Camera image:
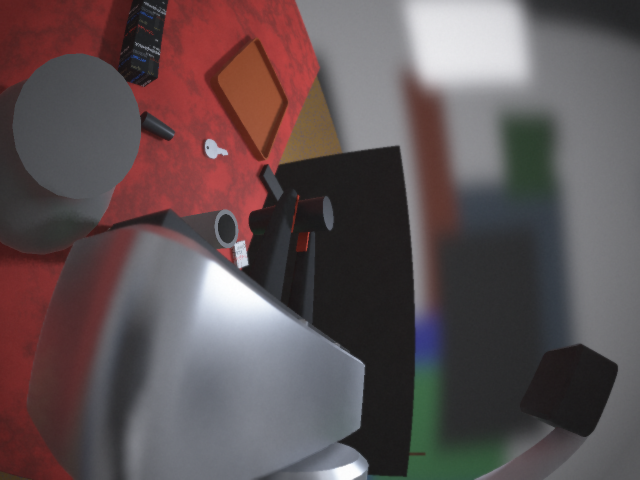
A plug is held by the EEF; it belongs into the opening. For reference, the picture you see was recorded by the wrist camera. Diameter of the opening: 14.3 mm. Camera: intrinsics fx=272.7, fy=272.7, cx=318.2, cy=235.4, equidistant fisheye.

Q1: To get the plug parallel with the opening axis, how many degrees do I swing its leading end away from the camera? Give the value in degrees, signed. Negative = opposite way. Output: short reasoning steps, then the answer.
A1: Leading end at [255, 222]
30 mm back along its center line: [316, 214]
If it were straight, that would be at [316, 215]
The difference has a component of 0.1 px toward the camera
At about 0.77 px/mm, that's 0.1 / 0.77 = 0.1 mm
Its tail end leans asin(0.1 / 30) = 0° that way
So: 0
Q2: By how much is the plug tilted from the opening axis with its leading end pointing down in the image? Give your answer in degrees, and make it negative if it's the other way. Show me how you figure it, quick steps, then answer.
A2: Leading end at [255, 222]
30 mm back along its center line: [316, 214]
If it were straight, that would be at [316, 215]
The difference has a component of 1.1 px up in the image
At about 2.39 px/mm, that's 1.1 / 2.39 = 0.5 mm
Its tail end leans asin(0.5 / 30) = 1° that way, so its leading end points down in the image
So: 1
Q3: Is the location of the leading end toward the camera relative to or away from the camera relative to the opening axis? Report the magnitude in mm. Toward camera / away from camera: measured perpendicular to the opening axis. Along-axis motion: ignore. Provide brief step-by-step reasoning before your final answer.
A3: Leading end at [255, 222], opening at [227, 228]
Gap along the axis ≈ 16.0 mm
Pushed straight in, it lands at [228, 226]
Its miss has a component of 1.2 px away from the camera
Scale that way ≈ 1.23 px/mm
Offset = 1.2 / 1.23 = 1.0 mm
So: away, 1.0 mm
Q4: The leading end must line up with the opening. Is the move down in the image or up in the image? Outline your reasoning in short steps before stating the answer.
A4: Leading end at [255, 222], opening at [227, 228]
Gap along the axis ≈ 16.0 mm
Pushed straight in, it lands at [228, 226]
Its miss has a component of 2.4 px up in the image
Scale that way ≈ 2.05 px/mm
Offset = 2.4 / 2.05 = 1.2 mm
So: down
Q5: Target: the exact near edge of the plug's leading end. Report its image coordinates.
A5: [248, 223]
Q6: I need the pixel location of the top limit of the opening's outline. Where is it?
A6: [225, 214]
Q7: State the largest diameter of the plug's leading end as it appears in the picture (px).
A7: 24 px
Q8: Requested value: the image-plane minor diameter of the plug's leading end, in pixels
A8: 13 px
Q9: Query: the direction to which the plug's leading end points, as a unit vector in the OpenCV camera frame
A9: [-0.94, 0.09, 0.32]
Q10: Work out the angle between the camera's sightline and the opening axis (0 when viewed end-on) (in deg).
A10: 52°
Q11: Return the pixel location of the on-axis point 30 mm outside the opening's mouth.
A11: [281, 222]
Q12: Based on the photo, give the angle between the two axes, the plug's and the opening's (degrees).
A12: 1°
